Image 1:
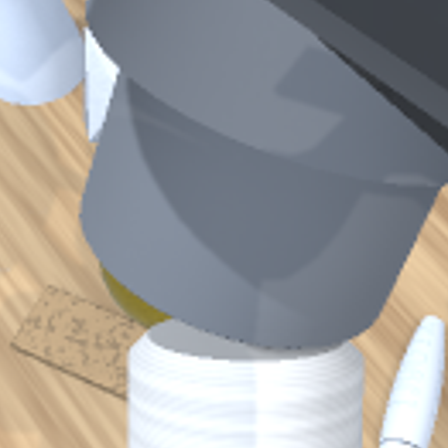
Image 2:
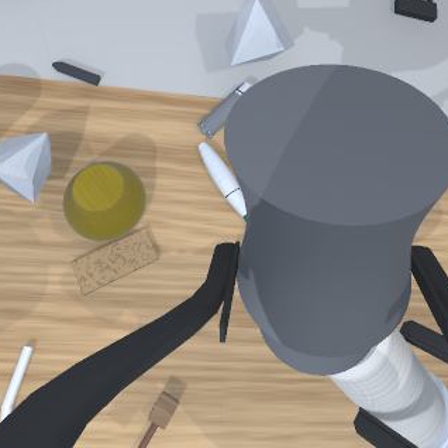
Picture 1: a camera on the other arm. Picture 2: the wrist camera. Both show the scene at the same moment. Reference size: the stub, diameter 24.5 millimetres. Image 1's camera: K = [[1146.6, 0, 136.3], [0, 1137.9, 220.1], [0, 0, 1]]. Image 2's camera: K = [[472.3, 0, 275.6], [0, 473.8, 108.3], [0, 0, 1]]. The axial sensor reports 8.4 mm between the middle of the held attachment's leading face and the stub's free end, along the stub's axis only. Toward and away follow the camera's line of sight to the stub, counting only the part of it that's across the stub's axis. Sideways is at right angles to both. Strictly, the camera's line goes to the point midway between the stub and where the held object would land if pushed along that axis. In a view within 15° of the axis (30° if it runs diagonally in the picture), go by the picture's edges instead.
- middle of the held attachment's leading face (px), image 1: (232, 246)
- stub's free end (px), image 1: (245, 334)
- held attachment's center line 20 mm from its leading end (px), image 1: (293, 86)
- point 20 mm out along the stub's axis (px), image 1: (248, 145)
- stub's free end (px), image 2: (346, 330)
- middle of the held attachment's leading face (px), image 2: (317, 311)
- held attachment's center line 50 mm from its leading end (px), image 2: (331, 197)
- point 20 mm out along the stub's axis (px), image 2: (317, 296)
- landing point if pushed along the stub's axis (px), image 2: (329, 325)
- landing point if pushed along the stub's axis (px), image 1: (231, 321)
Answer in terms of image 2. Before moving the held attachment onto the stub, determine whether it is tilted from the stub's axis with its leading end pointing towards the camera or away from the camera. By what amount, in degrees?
away, 18 deg
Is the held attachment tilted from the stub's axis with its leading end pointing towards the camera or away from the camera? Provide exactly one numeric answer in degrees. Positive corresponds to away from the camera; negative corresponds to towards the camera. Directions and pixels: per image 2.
+18
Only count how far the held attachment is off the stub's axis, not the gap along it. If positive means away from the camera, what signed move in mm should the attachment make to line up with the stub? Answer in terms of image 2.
-5 mm
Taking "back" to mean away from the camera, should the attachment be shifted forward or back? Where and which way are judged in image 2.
forward
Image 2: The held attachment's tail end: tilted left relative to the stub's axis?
no
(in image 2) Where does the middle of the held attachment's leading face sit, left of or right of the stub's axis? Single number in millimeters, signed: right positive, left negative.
-3
